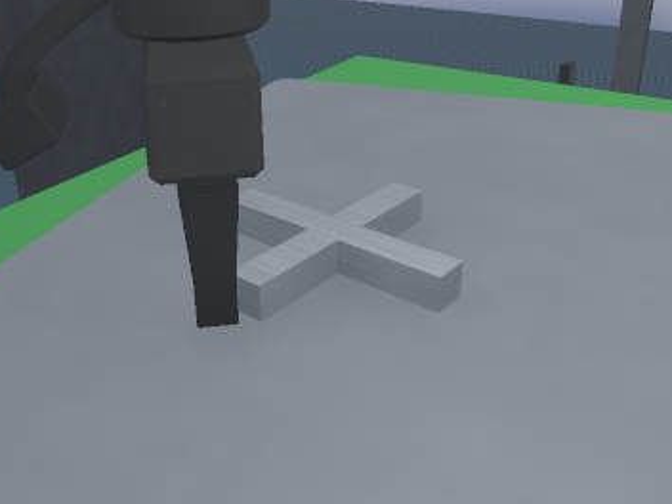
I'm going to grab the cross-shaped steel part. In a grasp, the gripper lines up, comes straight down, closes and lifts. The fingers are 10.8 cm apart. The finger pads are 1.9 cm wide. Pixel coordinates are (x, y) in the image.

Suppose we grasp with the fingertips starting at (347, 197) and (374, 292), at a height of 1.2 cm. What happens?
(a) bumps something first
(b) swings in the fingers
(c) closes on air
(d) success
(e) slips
d
